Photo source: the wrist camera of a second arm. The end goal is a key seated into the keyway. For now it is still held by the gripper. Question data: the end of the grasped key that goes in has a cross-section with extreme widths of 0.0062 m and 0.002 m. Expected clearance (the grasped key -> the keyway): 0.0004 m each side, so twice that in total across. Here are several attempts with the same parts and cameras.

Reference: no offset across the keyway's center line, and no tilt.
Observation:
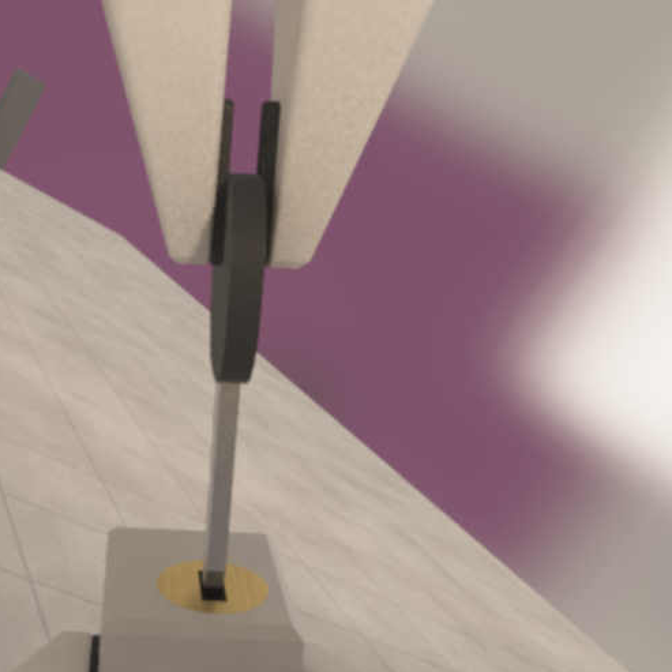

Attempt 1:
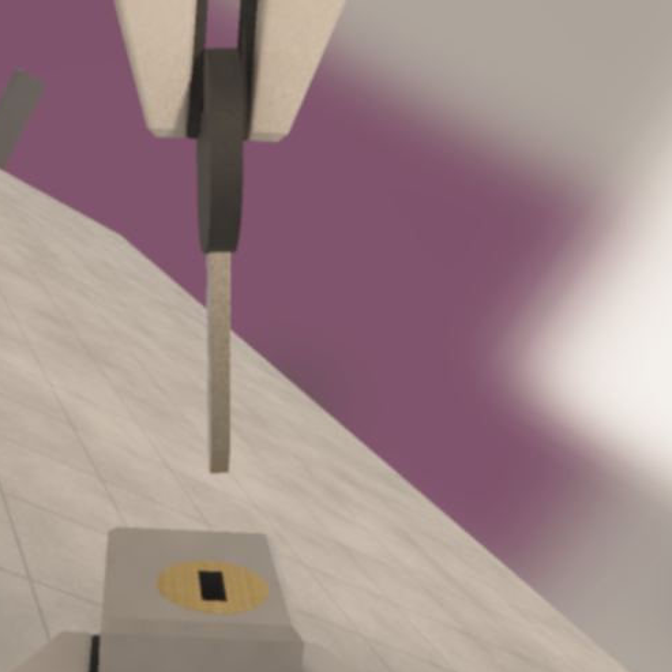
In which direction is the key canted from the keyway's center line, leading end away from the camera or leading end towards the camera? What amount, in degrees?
Towards, 6 deg

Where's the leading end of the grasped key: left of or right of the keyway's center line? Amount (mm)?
Left, 0.2 mm

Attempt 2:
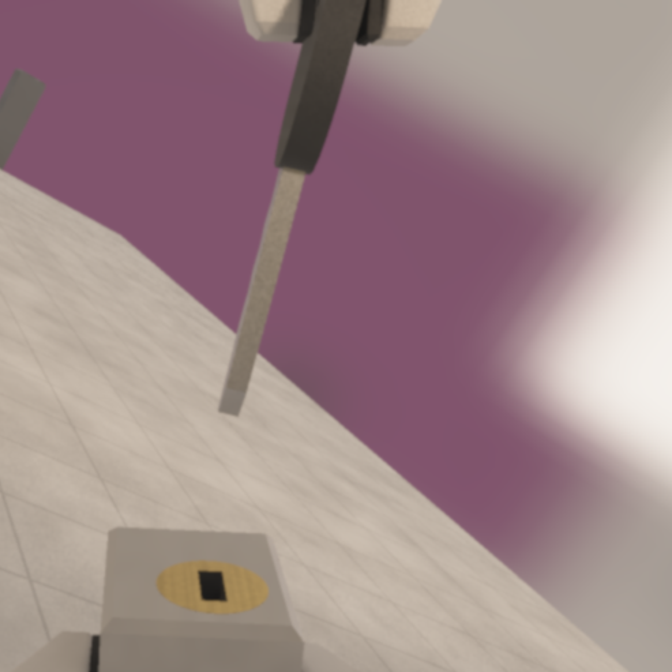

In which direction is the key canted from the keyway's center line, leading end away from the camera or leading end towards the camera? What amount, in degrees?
Towards, 3 deg

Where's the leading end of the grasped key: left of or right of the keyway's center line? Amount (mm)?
Right, 0.3 mm
